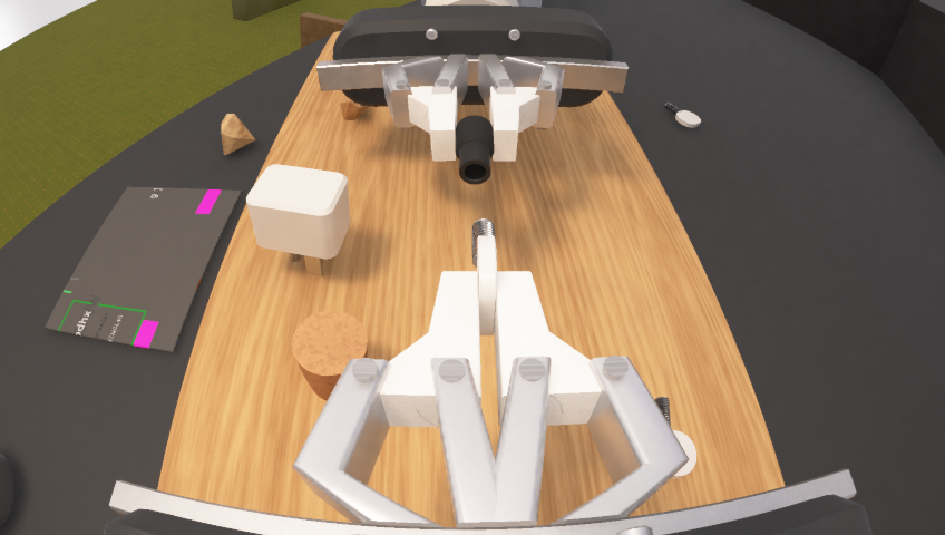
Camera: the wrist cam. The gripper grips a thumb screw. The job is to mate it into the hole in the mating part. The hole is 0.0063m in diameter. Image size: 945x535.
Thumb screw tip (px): (483, 227)
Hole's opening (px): (475, 172)
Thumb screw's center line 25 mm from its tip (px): (486, 299)
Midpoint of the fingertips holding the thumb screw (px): (485, 291)
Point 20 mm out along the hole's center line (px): (475, 219)
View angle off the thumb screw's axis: 39°
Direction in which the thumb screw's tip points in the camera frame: [-0.01, -0.69, 0.73]
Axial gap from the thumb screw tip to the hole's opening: 24.9 mm
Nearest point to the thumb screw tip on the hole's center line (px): (476, 232)
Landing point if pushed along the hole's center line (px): (481, 167)
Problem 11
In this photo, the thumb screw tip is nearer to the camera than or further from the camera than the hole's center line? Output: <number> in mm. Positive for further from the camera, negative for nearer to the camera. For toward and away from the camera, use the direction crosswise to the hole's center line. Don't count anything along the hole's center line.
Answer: -2.0
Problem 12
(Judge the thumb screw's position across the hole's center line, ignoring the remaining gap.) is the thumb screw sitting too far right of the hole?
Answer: yes
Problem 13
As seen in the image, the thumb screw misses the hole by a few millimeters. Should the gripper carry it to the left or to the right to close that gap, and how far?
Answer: To the left, 1.9 mm
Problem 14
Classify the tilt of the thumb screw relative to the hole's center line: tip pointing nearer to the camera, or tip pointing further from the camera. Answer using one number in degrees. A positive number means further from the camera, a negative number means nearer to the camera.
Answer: 6
